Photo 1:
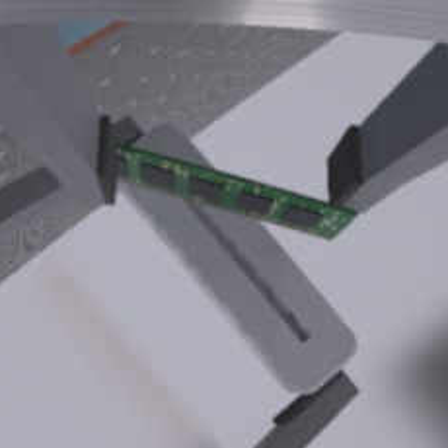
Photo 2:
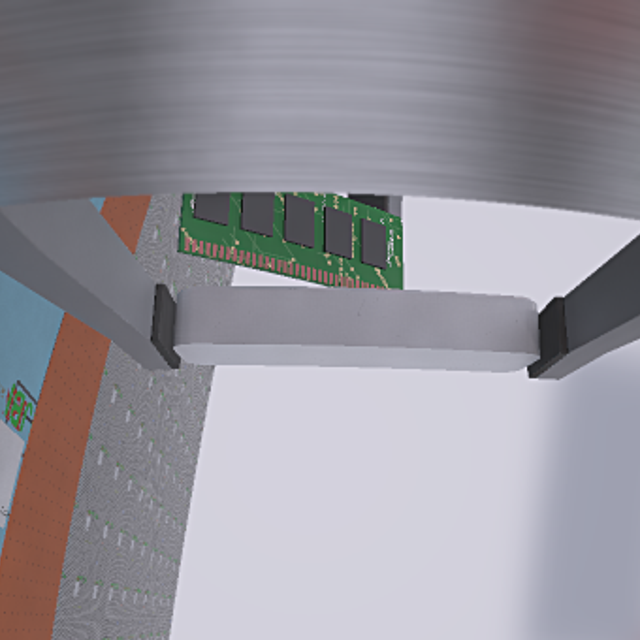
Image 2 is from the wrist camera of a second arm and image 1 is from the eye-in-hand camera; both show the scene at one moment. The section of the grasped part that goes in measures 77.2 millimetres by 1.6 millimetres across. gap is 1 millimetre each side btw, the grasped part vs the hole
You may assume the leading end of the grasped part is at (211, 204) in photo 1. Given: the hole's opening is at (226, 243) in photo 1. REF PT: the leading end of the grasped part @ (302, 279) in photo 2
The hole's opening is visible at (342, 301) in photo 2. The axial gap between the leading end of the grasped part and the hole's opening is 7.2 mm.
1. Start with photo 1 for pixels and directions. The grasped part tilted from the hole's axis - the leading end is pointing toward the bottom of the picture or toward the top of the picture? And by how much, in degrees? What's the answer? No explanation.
0 degrees
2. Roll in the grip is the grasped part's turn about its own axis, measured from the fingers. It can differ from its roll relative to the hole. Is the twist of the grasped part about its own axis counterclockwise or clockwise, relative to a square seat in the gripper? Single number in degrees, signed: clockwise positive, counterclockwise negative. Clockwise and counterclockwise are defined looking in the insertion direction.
15
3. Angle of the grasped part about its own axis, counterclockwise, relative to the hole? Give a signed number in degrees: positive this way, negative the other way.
35
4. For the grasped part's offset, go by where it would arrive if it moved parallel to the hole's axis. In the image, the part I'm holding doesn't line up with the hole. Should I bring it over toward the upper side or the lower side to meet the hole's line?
lower
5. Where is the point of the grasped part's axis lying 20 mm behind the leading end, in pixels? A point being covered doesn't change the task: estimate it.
(216, 185)
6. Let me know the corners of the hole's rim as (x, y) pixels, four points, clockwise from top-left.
(143, 154), (152, 147), (311, 336), (302, 343)
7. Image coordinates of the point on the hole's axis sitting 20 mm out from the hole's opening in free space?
(232, 228)
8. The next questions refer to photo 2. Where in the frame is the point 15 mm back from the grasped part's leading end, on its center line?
(303, 232)
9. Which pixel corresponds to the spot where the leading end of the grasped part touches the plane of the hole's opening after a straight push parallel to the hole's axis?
(302, 303)
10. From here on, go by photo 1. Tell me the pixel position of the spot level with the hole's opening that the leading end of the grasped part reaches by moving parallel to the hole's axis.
(210, 210)
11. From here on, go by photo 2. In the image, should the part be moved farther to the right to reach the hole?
Yes
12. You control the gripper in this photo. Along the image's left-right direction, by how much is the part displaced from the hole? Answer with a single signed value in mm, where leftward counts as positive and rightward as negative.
+11.4 mm
